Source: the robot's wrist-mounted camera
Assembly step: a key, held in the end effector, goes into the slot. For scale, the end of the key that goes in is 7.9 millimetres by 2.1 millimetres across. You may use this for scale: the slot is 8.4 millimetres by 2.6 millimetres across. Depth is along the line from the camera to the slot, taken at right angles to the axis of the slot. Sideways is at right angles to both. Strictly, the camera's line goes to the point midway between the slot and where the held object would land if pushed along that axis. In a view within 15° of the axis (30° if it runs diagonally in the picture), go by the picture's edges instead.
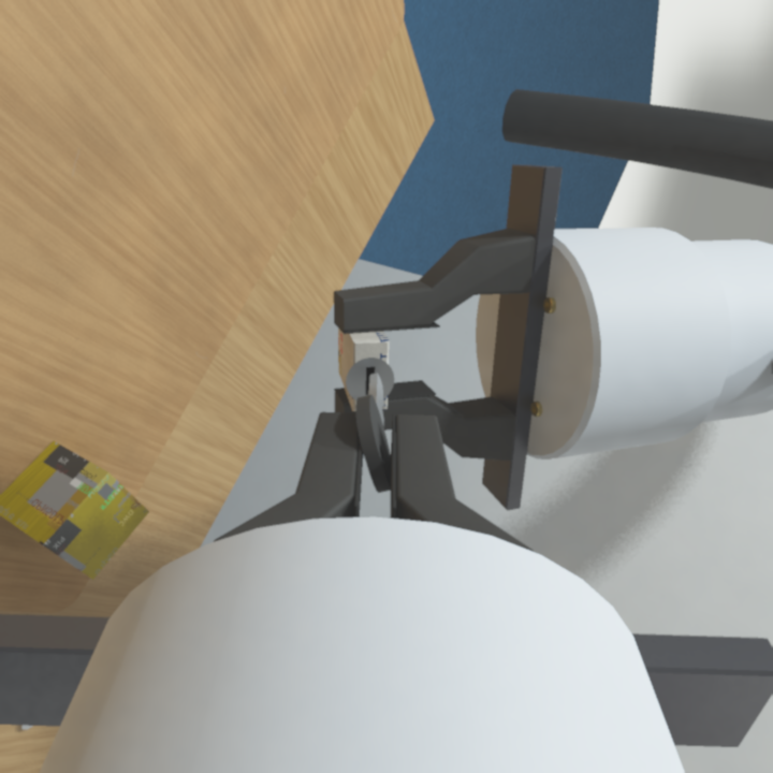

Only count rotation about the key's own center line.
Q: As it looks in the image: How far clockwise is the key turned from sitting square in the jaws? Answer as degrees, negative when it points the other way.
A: -17

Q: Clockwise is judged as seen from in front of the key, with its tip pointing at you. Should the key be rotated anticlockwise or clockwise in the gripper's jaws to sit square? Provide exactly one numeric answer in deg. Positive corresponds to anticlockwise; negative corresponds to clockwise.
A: 17

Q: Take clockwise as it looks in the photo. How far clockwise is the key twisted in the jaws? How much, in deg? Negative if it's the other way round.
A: -17

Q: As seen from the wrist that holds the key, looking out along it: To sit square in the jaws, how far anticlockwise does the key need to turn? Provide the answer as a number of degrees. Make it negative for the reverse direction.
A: -17
